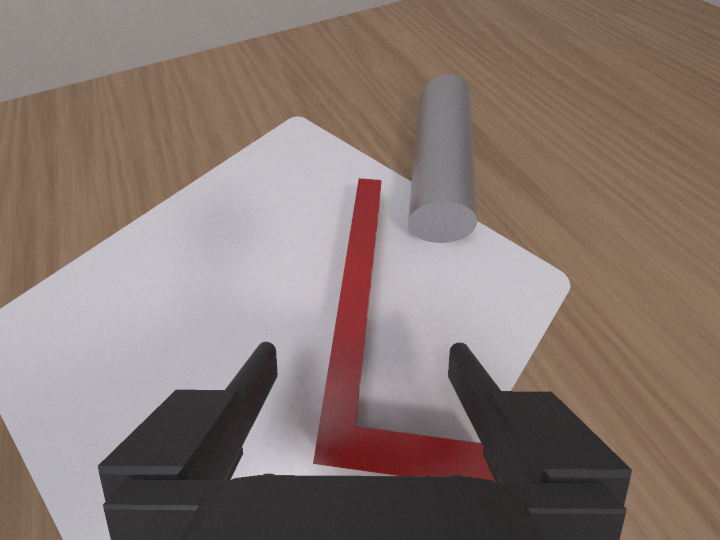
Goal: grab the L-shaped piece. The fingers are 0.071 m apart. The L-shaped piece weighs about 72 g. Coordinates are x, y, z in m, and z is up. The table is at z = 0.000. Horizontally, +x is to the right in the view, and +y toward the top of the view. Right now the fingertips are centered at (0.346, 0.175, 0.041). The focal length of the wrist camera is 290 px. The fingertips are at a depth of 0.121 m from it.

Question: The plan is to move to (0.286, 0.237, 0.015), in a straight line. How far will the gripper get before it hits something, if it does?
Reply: About 0.051 m
